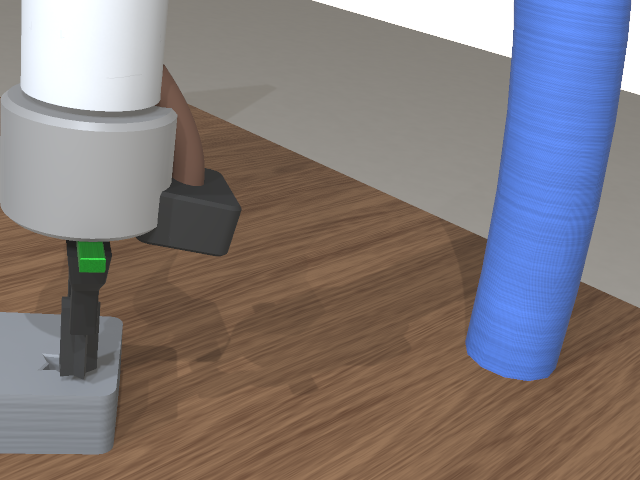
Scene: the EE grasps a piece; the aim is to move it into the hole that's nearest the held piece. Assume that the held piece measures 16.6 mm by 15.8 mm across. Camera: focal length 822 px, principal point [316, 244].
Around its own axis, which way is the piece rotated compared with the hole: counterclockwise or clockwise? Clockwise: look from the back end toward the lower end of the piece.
counterclockwise
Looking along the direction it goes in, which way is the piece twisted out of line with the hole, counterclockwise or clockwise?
It's twisted 8° counterclockwise out of line.
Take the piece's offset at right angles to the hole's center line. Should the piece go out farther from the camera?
Yes
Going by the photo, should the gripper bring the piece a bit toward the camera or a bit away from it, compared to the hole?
A bit away from the camera, 12.3 mm.
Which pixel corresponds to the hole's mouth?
[61, 362]
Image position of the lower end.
[76, 369]
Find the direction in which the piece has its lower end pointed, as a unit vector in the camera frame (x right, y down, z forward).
[-0.16, 0.90, 0.40]
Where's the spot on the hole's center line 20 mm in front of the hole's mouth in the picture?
[62, 324]
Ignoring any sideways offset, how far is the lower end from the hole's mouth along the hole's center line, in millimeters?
4.3 mm
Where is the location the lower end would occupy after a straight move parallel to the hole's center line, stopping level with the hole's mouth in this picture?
[76, 377]
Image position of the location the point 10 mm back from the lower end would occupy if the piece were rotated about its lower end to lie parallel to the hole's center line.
[76, 350]
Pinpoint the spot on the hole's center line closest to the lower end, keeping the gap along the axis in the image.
[61, 354]
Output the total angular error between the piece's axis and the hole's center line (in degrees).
1
